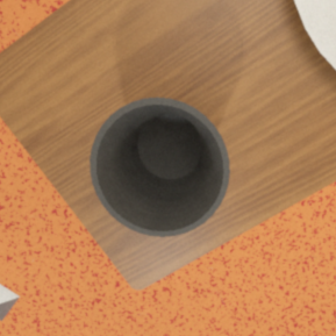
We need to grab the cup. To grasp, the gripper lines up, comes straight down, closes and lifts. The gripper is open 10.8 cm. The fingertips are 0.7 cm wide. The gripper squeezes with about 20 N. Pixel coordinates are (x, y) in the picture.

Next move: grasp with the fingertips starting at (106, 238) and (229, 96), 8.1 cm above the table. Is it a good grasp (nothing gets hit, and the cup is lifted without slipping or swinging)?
Yes
